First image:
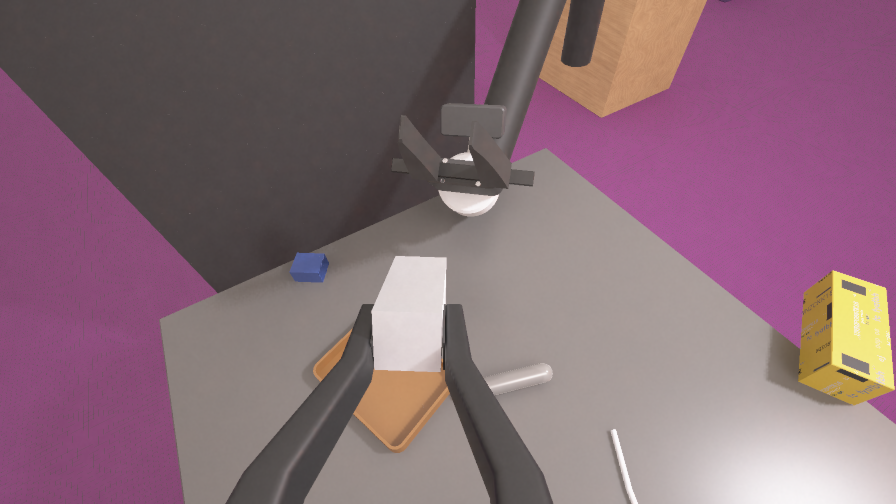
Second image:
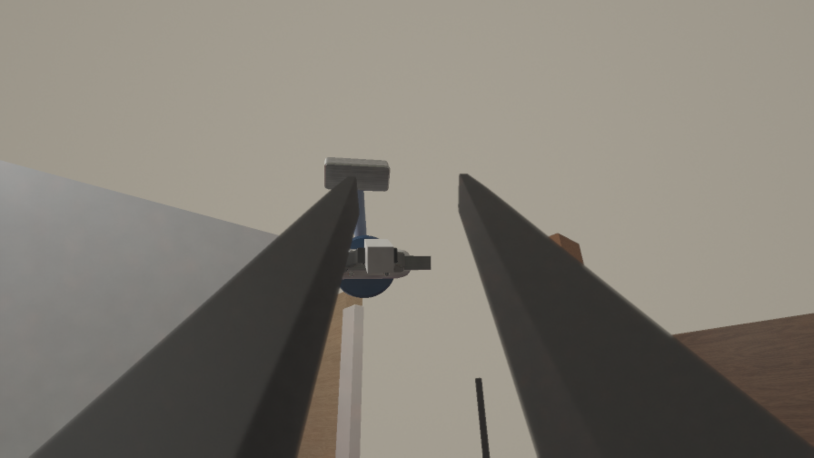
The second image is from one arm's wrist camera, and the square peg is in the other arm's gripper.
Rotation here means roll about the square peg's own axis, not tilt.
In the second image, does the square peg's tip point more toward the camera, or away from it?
Toward
